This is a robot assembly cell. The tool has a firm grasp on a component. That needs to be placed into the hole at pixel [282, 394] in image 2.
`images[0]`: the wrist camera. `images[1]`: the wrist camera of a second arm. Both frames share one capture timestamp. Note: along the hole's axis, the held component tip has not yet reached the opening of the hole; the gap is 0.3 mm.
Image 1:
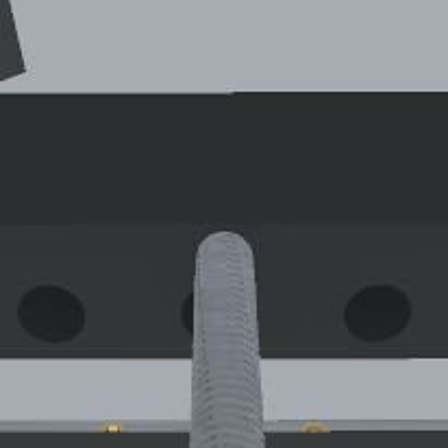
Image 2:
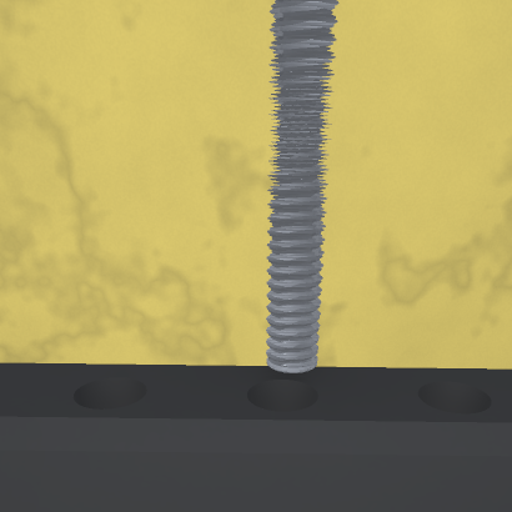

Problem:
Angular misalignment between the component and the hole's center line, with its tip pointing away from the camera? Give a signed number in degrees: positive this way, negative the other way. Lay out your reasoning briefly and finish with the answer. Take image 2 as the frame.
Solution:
Tip at (291, 364)
30 mm back along its center line: (302, 42)
If it were straight, that would be at (301, 41)
The difference has a component of 1.2 px away from the camera
At about 1.02 px/mm, that's 1.2 / 1.02 = 1.2 mm
Its rear end leans asin(1.2 / 30) = 2° that way, so its tip points towards the camera
So: -2

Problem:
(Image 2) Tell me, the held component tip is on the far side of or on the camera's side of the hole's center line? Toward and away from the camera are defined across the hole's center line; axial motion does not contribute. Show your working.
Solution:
Image 2: tip at (291, 364), hole at (282, 394)
Image 1: tip at (224, 256), hole at (214, 314)
Let g be the gap along the axis, d the offset away from image 2's camera, and s the offset to the right in image 2
s ≈ 0.9 mm
In image 2 it looks 3.5 mm out along the axis: 0.89 g + 0.45 d = 3.5
In image 1 it looks -5.9 mm out along the axis: 0.55 g - 0.83 d + 0.01 s = -5.9
Solving: g = 0.2 mm, d = 7.3 mm
So: Far side

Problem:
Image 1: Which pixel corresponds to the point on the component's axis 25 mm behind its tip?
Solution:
(226, 400)

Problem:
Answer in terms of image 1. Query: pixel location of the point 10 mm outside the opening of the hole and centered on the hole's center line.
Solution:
(213, 370)

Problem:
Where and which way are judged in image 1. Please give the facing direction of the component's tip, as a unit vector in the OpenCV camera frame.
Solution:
[-0.01, -0.63, 0.78]

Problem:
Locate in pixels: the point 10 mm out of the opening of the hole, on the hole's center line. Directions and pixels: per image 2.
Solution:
(284, 298)

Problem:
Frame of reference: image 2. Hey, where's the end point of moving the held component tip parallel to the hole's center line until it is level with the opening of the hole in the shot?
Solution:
(291, 366)

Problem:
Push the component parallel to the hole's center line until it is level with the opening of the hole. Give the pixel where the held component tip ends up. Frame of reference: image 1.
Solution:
(224, 255)

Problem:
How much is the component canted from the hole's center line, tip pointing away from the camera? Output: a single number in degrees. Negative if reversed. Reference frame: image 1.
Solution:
2
